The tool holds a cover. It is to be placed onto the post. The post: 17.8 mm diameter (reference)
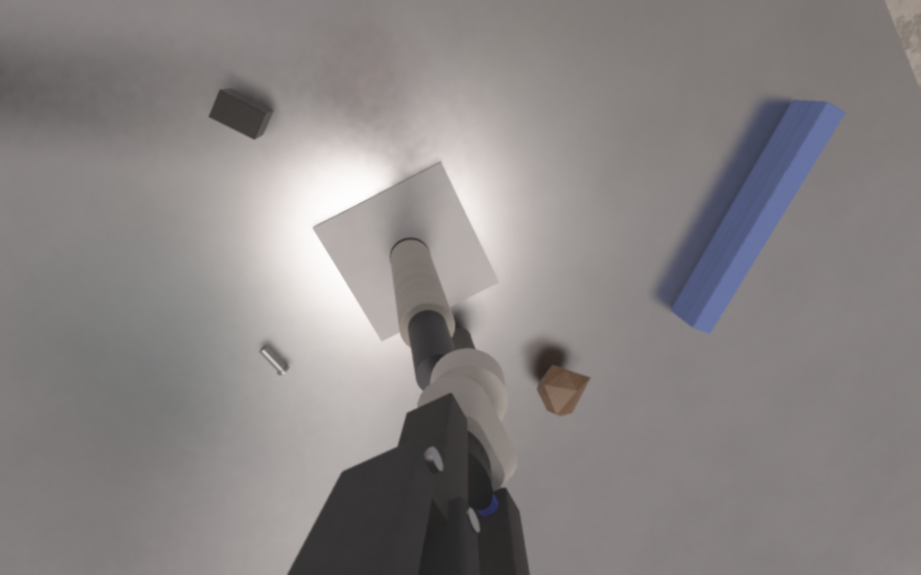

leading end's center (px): [467, 382]
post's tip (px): [438, 375]
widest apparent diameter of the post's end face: 47 px
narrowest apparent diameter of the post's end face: 40 px
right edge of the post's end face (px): [461, 368]
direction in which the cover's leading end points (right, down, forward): [0.01, -0.29, 0.96]
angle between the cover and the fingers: 0°
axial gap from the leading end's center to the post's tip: 12.3 mm
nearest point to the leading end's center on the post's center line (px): [443, 392]
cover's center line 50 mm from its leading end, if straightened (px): [498, 475]
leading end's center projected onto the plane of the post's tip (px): [462, 365]

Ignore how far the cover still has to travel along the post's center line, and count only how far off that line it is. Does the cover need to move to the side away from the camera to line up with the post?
Yes

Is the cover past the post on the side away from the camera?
No

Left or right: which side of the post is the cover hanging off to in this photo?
right

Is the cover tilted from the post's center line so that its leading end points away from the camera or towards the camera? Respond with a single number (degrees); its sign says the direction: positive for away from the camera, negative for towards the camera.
6

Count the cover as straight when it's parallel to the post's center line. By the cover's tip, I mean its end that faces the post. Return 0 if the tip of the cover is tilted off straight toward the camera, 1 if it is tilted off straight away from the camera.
1

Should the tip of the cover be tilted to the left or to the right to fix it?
The tip should be tilted to the left.

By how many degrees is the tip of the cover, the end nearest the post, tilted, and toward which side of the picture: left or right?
8° to the right
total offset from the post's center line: 9.5 mm
